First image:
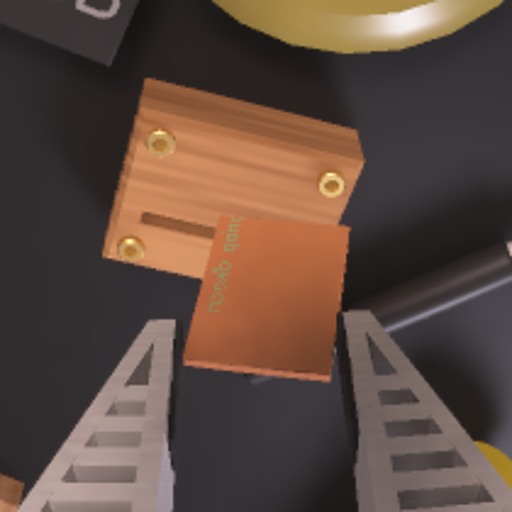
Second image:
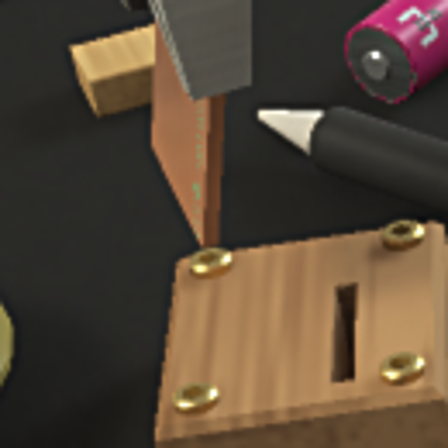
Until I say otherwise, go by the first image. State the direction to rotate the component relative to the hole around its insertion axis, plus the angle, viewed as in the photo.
clockwise, 19.1°
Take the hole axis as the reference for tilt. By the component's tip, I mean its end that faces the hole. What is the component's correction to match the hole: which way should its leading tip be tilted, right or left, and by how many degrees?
Left, 10.9 degrees
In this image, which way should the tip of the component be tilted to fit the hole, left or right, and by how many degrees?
Left, 10.9 degrees
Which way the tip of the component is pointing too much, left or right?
It points too much to the right.
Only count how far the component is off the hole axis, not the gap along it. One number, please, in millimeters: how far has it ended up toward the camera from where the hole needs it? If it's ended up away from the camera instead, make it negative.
+14.2 mm
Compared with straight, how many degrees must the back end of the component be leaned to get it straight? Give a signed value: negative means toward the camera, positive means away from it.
-12.2°
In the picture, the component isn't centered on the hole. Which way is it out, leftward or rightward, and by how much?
Rightward, 16.7 mm
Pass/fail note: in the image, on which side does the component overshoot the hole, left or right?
Right
